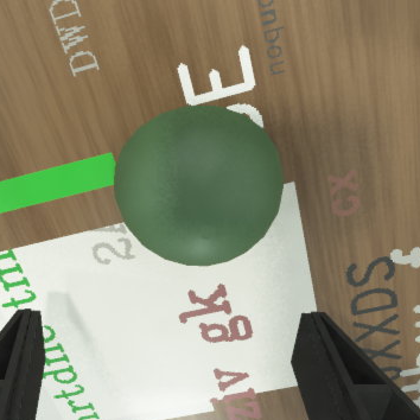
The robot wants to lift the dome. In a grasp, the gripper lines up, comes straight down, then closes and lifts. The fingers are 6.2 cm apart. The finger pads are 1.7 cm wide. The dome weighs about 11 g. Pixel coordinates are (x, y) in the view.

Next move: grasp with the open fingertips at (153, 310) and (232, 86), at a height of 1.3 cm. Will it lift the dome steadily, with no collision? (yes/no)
no
